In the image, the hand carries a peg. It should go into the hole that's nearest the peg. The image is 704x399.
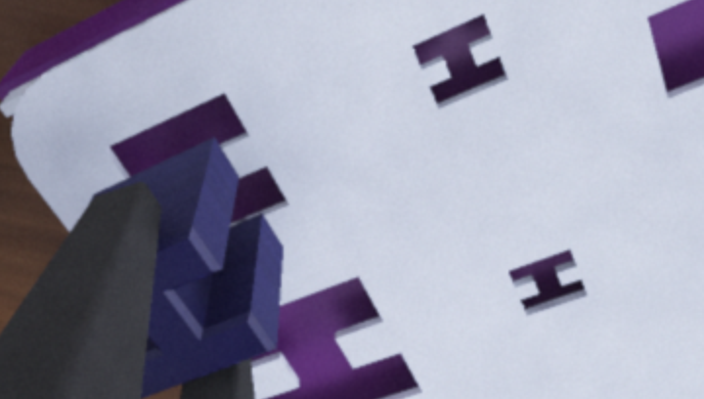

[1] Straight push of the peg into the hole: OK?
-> No. Shift the peg 0.7 mm left and 1.0 mm towards the camera. Then guide it straight in.
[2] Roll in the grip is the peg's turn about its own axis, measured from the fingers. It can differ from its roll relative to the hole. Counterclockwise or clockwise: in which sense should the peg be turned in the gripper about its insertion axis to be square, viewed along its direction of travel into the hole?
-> Clockwise
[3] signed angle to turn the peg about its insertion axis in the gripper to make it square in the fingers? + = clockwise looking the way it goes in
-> +6.2°
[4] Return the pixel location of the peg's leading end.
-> (191,218)
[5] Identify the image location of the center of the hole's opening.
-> (198,177)
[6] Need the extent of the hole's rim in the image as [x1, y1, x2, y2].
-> [105, 98, 287, 246]
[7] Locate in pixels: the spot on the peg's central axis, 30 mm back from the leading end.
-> (168,305)
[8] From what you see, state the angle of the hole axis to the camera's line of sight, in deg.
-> 30.3°
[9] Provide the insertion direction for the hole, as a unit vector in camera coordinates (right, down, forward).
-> [0.03, -0.56, 0.83]
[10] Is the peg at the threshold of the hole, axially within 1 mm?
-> no
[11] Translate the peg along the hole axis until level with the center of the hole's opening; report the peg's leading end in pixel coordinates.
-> (200,181)
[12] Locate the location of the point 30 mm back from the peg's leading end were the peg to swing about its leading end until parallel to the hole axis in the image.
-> (168,305)
